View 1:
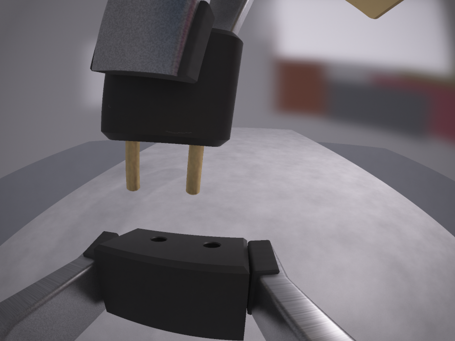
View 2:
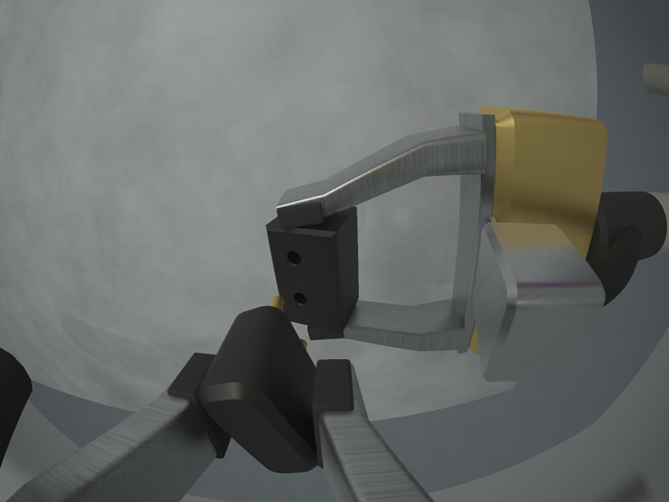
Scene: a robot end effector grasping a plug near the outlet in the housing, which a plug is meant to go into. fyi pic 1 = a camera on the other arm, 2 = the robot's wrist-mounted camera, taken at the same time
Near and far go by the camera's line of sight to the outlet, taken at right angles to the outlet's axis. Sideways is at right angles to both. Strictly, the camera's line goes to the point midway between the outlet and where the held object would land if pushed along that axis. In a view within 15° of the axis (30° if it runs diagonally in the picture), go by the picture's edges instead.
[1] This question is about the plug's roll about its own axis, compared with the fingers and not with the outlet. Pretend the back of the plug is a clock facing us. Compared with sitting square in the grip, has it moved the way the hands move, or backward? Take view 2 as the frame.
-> It has moved backward, 19°.
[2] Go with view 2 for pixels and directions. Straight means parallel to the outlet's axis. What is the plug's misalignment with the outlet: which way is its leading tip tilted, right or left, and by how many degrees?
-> Left, 11 degrees
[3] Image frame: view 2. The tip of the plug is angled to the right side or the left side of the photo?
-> It is angled to the left side.
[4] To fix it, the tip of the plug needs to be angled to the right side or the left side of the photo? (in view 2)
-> It needs to be angled to the right side.
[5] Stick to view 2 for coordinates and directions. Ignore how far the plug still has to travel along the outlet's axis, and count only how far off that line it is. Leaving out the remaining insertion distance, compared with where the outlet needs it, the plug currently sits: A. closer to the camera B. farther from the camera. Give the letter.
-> B
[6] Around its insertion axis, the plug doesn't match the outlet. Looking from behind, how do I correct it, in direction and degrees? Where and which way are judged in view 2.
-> Clockwise by 18°
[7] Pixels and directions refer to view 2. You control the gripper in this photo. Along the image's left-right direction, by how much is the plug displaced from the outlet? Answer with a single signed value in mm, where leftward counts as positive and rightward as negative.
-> -7.4 mm
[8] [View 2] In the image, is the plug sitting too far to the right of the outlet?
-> Yes
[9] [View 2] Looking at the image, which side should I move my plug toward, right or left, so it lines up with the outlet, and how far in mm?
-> Left, 7.4 mm
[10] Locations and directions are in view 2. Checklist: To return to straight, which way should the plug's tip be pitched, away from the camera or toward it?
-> The tip should be pitched 18° toward the camera.
